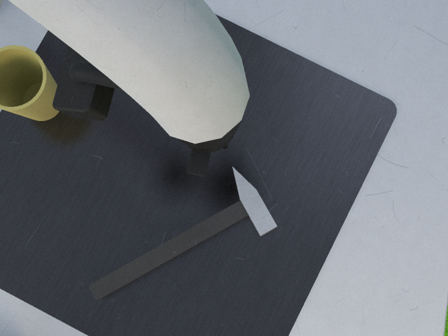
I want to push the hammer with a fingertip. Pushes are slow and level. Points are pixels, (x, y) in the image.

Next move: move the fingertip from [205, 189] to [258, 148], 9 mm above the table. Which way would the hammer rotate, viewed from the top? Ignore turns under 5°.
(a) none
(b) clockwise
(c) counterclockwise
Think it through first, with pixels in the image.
In the image, it goes mostly right.
The center of mass is at [243, 211].
The push's line passes above the center of mass.
Pushing right, above the center of mass, turns it clockwise.
Answer: b
